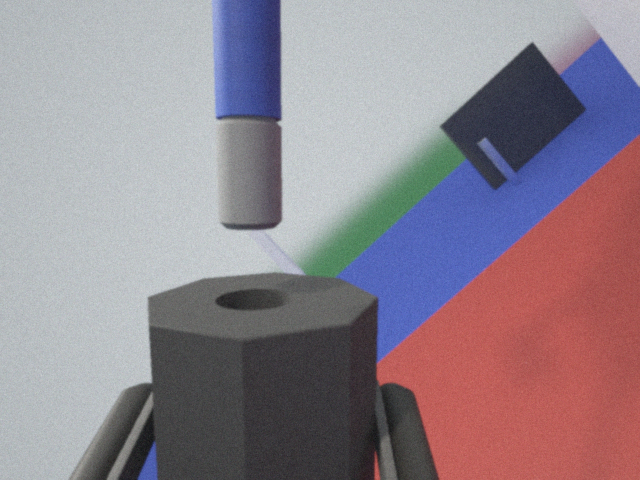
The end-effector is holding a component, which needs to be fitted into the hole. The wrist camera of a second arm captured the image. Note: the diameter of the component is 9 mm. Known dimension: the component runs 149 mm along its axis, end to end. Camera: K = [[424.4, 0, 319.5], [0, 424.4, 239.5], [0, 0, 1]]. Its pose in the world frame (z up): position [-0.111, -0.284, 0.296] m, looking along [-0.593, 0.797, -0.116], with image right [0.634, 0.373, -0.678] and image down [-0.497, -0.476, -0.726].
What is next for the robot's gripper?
It's lined up and straight, so guide it straight in.
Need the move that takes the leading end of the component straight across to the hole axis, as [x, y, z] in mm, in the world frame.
[0.3, 0.0, -0.2]
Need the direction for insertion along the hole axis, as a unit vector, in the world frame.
[-0.57, -0.36, -0.73]
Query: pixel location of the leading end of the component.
(250, 227)
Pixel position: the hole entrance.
(254, 298)
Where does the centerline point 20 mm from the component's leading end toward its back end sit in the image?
(248, 80)
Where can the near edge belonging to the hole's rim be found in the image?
(254, 310)
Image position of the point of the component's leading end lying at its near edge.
(250, 230)
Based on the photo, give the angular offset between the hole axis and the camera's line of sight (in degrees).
74.4°
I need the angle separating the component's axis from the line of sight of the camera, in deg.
83.6°
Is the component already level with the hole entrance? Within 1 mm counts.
No
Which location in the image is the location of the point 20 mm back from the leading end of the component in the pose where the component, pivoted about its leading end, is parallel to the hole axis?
(247, 81)
